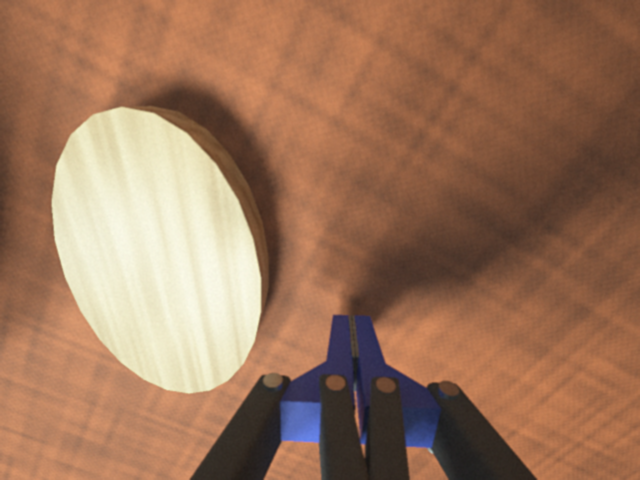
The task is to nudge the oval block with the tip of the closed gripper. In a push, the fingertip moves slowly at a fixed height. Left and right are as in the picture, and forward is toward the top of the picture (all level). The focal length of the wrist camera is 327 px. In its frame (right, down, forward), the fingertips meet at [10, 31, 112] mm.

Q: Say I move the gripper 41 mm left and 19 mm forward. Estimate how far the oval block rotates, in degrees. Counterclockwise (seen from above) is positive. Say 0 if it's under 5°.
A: 0

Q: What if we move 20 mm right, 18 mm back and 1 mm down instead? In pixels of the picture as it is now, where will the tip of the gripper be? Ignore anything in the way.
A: [402, 371]
